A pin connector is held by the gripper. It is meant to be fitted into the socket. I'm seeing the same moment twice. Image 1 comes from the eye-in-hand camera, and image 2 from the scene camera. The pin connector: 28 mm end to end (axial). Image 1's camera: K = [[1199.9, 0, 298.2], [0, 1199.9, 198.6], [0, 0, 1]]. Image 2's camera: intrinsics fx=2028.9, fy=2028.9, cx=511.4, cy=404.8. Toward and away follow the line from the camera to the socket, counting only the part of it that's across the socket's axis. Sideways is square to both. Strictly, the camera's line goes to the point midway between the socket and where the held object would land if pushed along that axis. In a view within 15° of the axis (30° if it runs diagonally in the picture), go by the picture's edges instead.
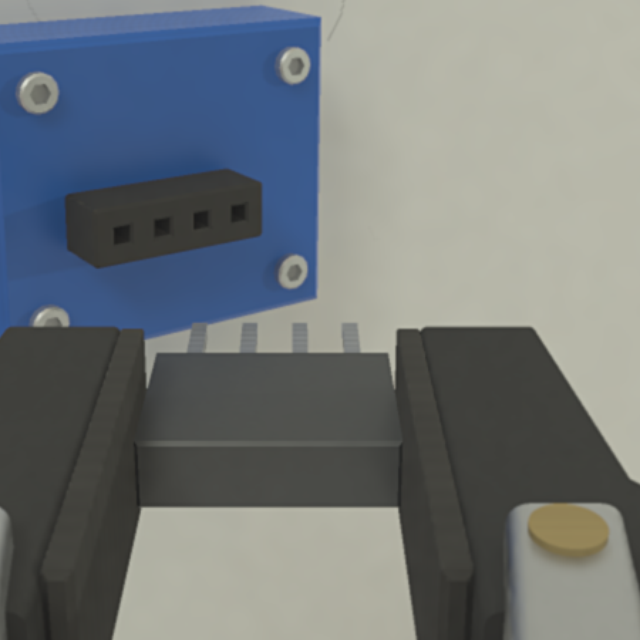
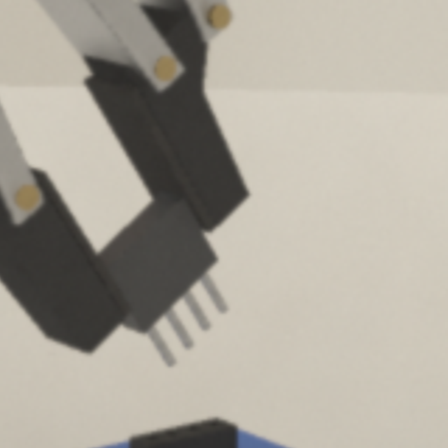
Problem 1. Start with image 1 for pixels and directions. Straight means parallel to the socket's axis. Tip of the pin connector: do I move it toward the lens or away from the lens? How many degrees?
Toward the lens, 28°
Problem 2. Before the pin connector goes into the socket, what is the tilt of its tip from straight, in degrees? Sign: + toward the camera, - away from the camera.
-28°
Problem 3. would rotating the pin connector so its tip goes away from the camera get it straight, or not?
no
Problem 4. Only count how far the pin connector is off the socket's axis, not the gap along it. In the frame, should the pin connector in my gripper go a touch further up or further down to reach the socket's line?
up
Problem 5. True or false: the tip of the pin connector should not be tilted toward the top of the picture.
True
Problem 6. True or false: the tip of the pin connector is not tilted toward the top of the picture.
False
